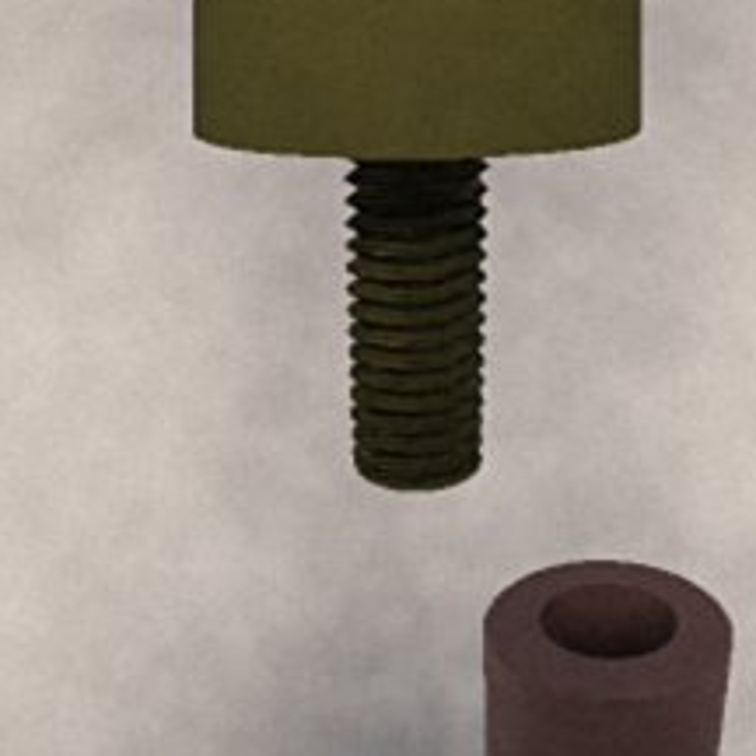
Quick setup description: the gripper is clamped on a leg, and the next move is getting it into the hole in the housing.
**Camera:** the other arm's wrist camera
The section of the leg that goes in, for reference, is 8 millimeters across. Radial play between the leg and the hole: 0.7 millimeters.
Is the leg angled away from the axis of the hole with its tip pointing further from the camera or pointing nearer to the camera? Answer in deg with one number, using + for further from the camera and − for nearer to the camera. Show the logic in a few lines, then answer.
Tip at [417, 464]
20 mm back along its center line: [416, 134]
If it were straight, that would be at [406, 133]
The difference has a component of 0.7 px nearer to the camera
At about 3.24 px/mm, that's 0.7 / 3.24 = 0.2 mm
Its back end leans asin(0.2 / 20) = 1° that way, so its tip points further from the camera
Answer: 1

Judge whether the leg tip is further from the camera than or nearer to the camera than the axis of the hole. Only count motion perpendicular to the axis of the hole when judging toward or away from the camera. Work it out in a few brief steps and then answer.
Tip at [417, 464], hole at [608, 620]
Gap along the axis ≈ 12.8 mm
Pushed straight in, it lands at [426, 641]
Its miss has a component of 21.3 px nearer to the camera
Scale that way ≈ 8.25 px/mm
Offset = 21.3 / 8.25 = 2.6 mm
Answer: Nearer

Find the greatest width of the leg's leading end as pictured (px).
127 px

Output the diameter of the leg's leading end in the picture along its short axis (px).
55 px

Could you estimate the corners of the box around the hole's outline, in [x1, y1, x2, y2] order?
[540, 584, 677, 659]

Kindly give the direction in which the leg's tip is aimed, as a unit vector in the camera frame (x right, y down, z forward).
[-0.03, 0.83, 0.55]

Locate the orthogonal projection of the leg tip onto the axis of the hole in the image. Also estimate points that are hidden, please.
[616, 447]
